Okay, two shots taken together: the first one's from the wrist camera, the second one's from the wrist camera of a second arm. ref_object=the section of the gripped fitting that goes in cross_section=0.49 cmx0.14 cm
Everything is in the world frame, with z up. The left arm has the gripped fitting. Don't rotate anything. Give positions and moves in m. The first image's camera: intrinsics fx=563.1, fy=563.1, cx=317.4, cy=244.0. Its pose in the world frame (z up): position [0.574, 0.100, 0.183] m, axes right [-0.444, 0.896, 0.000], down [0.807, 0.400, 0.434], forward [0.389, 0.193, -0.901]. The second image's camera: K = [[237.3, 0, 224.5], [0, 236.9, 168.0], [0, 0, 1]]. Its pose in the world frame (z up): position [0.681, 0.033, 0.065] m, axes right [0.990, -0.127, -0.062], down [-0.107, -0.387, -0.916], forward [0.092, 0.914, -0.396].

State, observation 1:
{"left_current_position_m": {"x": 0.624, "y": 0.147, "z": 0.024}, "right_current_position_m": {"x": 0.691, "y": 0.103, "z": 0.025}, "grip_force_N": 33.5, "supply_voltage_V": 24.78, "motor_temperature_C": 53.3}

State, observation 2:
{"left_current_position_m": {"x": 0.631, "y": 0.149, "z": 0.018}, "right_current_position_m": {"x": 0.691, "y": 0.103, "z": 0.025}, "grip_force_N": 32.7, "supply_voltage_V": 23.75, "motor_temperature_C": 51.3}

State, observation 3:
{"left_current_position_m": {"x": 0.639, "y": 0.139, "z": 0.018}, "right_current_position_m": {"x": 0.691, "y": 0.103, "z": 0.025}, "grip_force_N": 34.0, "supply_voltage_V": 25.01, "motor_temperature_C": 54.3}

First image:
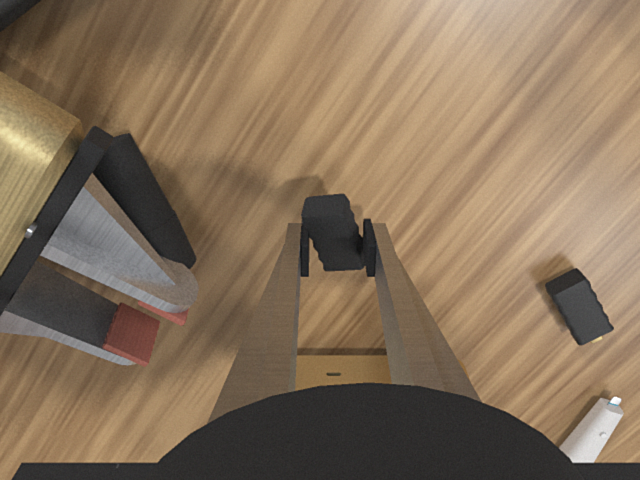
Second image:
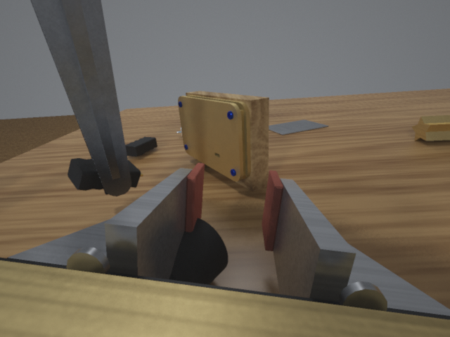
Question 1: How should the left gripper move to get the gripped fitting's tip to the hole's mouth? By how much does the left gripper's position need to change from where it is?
{"x": 0.041, "y": 0.015, "z": 0.000}
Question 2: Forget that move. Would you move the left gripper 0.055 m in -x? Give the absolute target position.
{"x": 0.584, "y": 0.139, "z": 0.018}
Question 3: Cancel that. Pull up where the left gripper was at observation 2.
{"x": 0.631, "y": 0.149, "z": 0.018}
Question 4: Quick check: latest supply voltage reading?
25.01 V
